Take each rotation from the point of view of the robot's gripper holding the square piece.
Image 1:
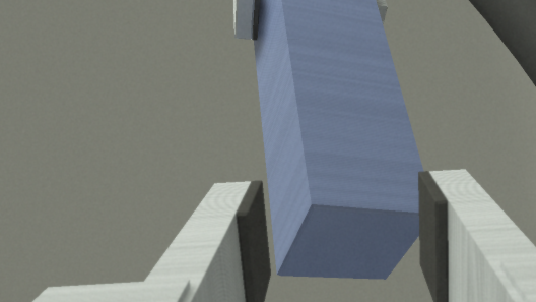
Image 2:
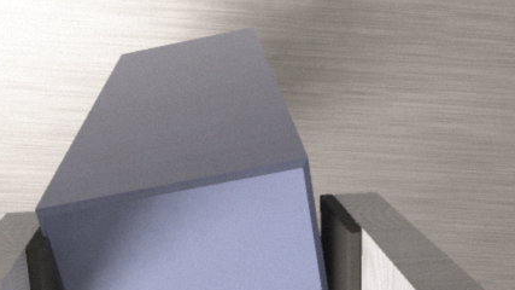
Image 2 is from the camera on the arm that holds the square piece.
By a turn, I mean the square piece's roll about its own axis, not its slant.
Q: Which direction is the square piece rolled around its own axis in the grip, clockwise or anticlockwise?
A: Anticlockwise
